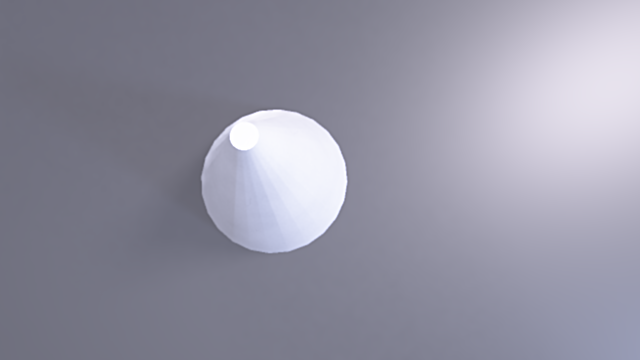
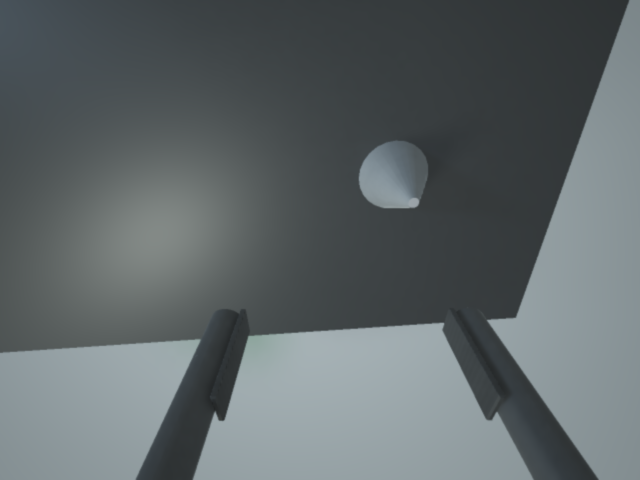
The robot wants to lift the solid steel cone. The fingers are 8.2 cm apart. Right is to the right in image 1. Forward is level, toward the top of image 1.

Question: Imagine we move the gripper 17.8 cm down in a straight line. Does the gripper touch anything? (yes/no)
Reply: no
